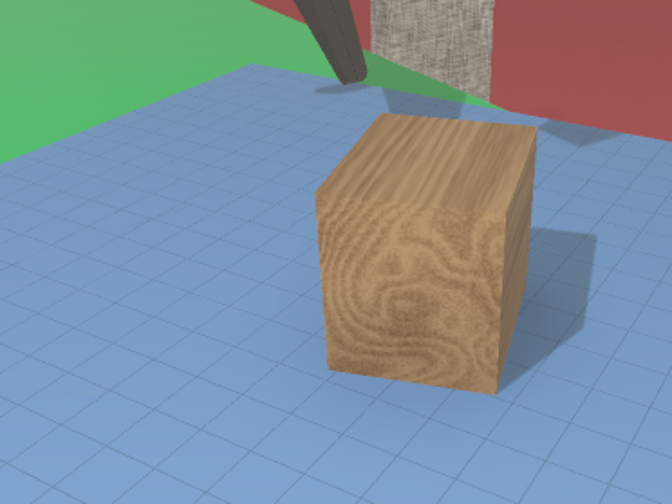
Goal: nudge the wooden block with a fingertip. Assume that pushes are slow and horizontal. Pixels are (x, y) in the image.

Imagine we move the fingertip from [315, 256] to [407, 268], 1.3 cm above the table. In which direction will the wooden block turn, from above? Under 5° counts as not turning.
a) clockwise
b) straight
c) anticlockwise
a
